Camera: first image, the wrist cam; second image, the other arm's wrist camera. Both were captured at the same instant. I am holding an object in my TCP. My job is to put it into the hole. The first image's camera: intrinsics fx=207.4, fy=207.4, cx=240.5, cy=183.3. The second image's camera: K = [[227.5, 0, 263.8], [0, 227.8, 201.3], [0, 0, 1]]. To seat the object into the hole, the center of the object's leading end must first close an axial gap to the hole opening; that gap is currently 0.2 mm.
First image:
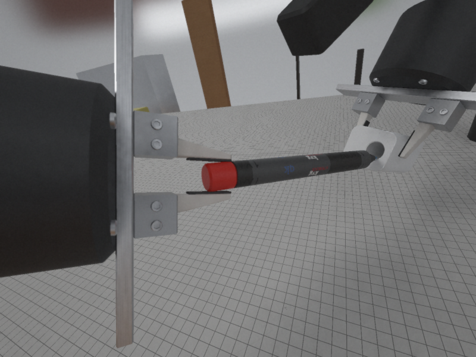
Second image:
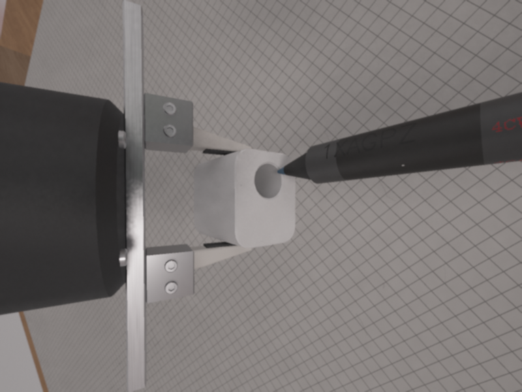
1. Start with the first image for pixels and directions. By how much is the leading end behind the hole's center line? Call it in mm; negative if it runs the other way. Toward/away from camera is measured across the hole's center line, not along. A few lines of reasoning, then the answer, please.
The first image: leading end at (376, 157), hole at (374, 150)
The second image: leading end at (278, 171), hole at (269, 181)
Let g be the gap along the axis, d the offset away from the first image's camera, and s the offset downward in the first image
s ≈ 5.3 mm
In the first image it looks -2.7 mm out along the axis: 0.5 g + 0.86 d - 0.02 s = -2.7
In the second image it looks 4.1 mm out along the axis: 0.63 g + 0.07 d + 0.77 s = 4.1
Solving: g = 0.4 mm, d = -3.2 mm
Final answer: -3.2

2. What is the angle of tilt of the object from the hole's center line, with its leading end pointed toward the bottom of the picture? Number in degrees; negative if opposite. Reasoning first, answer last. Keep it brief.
Leading end at (376, 157)
50 mm back along its center line: (335, 162)
If it were straight, that would be at (335, 153)
The difference has a component of 8.8 px toward the bottom of the picture
At about 1.45 px/mm, that's 8.8 / 1.45 = 6.1 mm
Its rear end leans asin(6.1 / 50) = 7° that way, so its leading end points toward the top of the picture
Final answer: -7
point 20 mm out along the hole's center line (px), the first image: (359, 148)
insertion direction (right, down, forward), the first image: [0.88, 0.00, 0.47]
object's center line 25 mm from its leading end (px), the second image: (330, 162)
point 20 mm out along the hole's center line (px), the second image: (305, 177)
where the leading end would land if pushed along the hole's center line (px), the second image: (277, 171)
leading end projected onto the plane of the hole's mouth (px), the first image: (376, 157)
